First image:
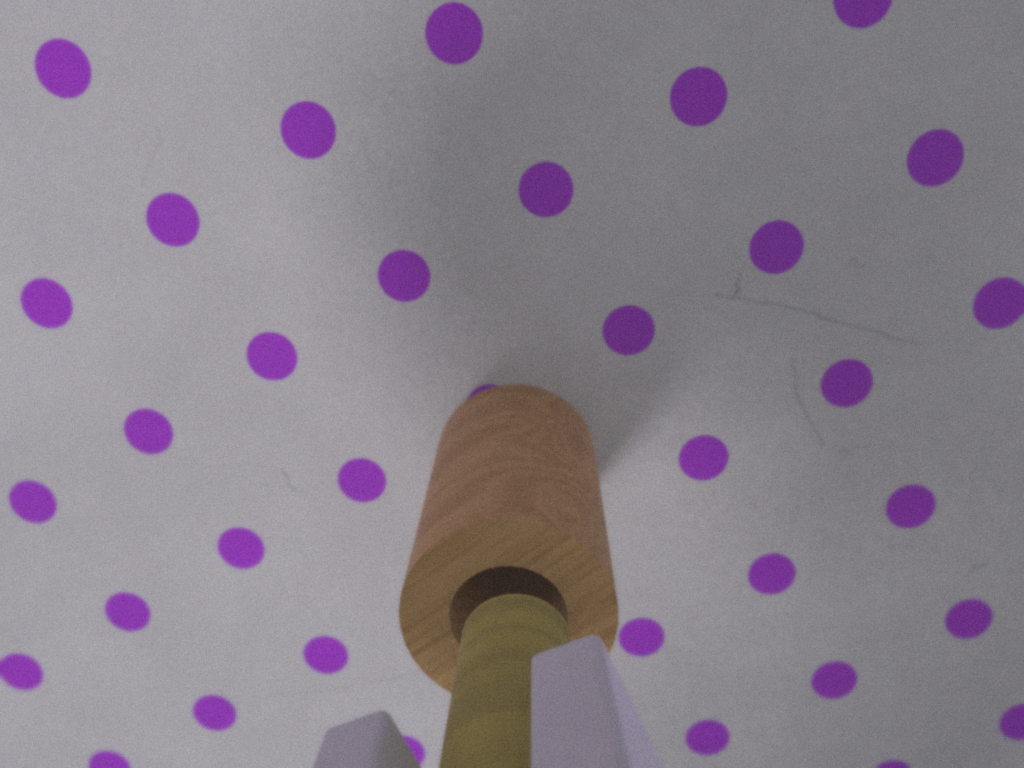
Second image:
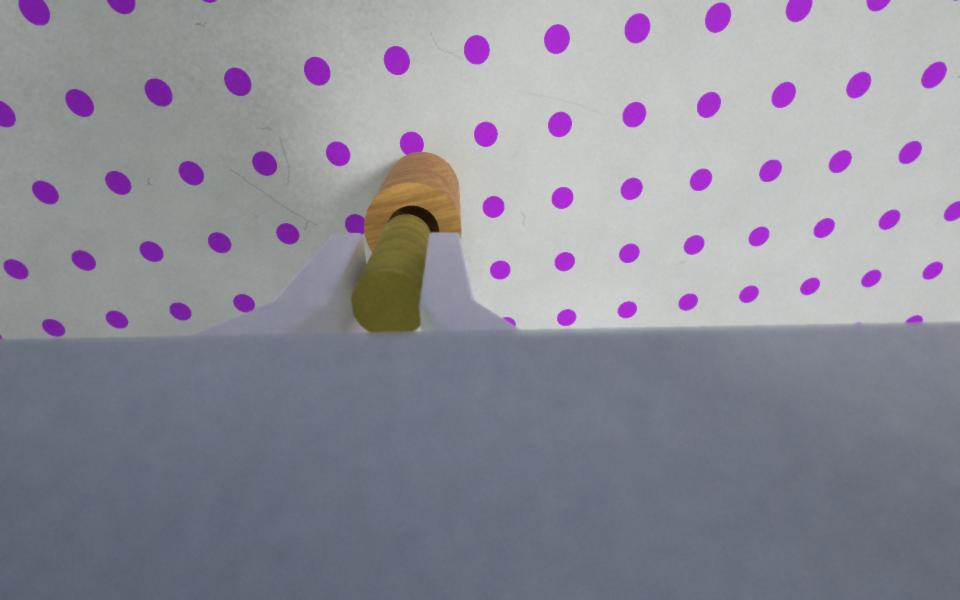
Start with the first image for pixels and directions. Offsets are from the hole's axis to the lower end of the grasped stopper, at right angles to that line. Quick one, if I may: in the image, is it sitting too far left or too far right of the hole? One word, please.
right
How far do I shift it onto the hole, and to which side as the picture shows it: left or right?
1 mm to the left
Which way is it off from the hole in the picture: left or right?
Right
